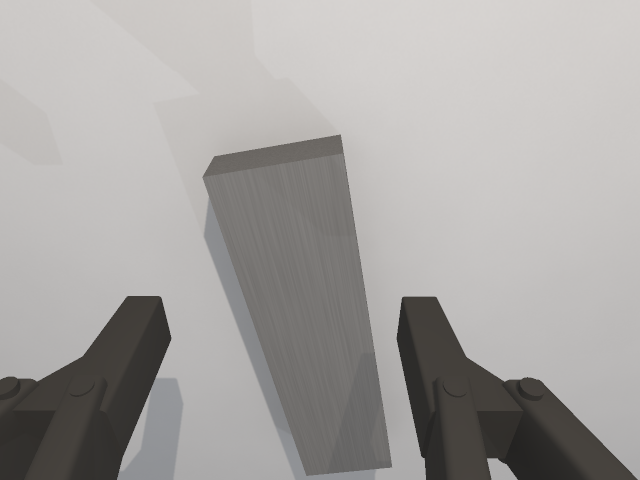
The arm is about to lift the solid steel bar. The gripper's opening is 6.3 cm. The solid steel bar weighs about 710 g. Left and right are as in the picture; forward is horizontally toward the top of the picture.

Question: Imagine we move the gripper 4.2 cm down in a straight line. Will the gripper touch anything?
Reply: Yes
